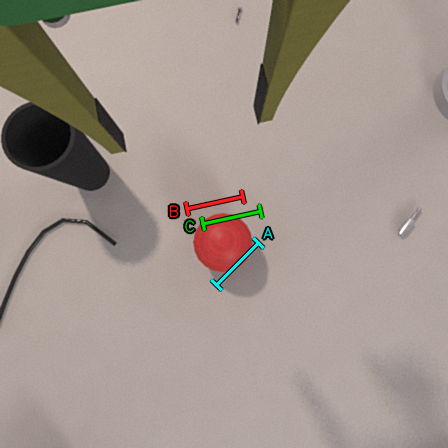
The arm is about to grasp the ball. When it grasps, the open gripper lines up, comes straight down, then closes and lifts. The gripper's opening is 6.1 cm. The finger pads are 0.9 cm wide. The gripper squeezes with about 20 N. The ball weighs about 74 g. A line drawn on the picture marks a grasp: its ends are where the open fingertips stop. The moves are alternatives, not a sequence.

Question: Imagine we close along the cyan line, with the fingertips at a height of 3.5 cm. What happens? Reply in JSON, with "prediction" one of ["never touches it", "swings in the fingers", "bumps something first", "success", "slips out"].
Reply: {"prediction": "slips out"}

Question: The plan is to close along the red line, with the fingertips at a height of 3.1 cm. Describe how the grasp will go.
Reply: The fingers miss it, and close on air.
